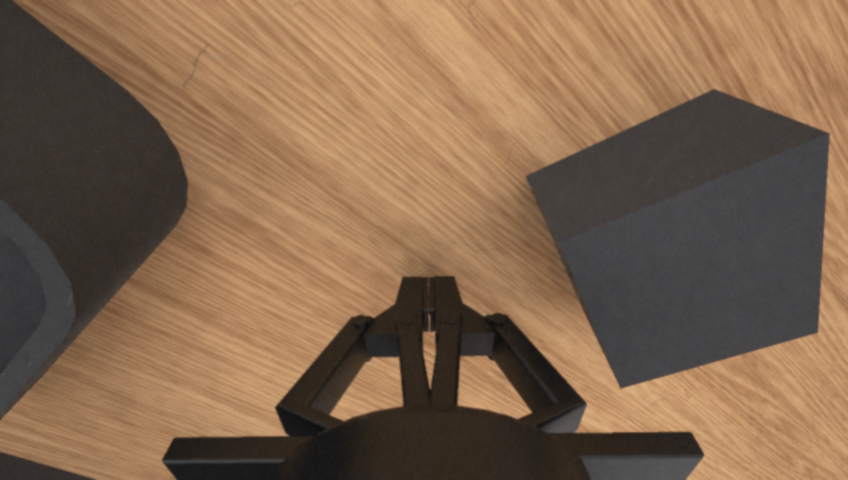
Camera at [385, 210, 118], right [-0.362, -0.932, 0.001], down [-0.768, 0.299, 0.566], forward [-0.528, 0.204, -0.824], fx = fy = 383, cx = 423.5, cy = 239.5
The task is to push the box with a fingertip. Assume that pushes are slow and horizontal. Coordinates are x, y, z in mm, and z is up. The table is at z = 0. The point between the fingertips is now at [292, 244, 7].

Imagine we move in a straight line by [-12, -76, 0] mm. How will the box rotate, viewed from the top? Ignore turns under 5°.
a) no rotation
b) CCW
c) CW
b

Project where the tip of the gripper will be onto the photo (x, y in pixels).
[638, 253]

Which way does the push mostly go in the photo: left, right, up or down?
right

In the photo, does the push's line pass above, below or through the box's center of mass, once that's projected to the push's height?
Below it
